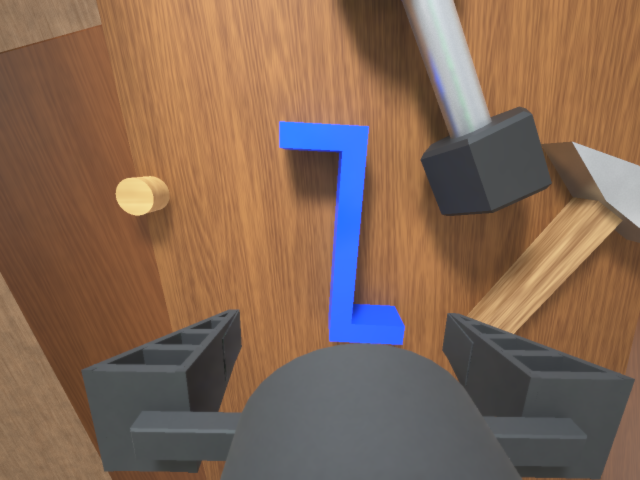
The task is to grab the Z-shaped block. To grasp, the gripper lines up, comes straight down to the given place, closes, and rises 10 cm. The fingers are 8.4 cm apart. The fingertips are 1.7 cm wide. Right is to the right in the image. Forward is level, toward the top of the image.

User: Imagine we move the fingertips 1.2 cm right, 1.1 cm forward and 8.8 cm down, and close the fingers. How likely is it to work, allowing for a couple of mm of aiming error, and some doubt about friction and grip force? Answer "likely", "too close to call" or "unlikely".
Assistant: too close to call

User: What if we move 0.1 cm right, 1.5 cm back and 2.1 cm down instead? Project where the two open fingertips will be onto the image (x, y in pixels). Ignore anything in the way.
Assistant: [255, 332] and [425, 335]

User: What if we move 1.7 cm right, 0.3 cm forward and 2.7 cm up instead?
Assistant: [270, 365] and [532, 370]

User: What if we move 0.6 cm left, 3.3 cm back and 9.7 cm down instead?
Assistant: [269, 297] and [380, 299]

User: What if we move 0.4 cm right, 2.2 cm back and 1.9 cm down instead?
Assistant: [261, 346] and [431, 349]

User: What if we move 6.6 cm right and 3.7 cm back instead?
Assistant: [394, 403] and [584, 406]

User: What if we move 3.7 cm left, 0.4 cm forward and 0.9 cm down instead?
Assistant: [162, 309] and [353, 312]

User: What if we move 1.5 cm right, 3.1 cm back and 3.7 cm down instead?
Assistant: [288, 340] and [437, 343]

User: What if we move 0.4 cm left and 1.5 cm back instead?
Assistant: [233, 360] and [431, 363]
